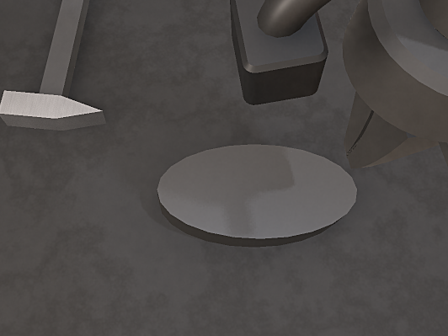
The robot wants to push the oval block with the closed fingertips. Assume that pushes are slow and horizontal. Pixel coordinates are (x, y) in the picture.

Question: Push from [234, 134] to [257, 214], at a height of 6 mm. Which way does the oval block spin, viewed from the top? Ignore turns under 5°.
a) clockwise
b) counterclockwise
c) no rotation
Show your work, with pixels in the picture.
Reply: In the picture, it goes mostly down.
The center of mass is at [254, 195]. Projected to the push's height, it's at [252, 199].
The push's line passes through the center of mass.
Pushing down, through the center of mass, slides it with almost no turn.
Answer: c
